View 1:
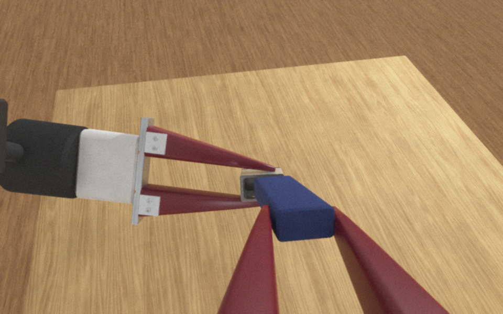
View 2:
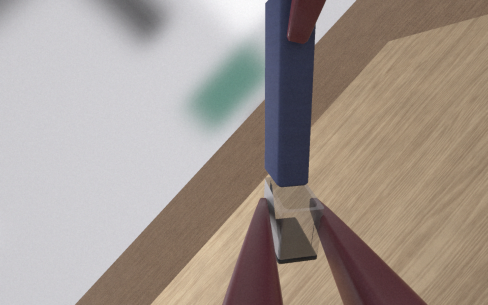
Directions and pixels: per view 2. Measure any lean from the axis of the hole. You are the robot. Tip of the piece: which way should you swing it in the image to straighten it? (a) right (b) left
b
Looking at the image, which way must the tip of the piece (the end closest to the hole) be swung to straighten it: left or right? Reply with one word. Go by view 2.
left
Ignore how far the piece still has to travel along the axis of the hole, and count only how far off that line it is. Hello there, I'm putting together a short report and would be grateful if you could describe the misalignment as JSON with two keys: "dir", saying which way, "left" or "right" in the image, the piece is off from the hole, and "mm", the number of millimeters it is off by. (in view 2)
{"dir": "left", "mm": 4.9}
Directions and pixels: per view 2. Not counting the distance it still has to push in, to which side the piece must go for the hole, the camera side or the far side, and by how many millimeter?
To the camera side, 8.0 mm.
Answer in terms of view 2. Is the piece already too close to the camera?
No
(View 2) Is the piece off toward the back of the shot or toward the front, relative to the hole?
Toward the back
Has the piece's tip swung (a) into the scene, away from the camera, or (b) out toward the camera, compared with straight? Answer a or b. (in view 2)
b
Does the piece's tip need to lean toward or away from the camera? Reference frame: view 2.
It needs to lean away from the camera.
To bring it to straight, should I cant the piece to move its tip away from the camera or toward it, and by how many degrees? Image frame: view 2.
Tip away from the camera, 7°
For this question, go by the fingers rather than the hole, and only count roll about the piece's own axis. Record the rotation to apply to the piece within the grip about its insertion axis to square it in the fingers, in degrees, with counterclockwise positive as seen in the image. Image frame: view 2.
-3°
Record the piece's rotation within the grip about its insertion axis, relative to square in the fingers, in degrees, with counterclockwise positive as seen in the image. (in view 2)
+3°
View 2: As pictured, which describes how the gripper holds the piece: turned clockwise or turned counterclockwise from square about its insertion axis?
It's held turned counterclockwise from square.
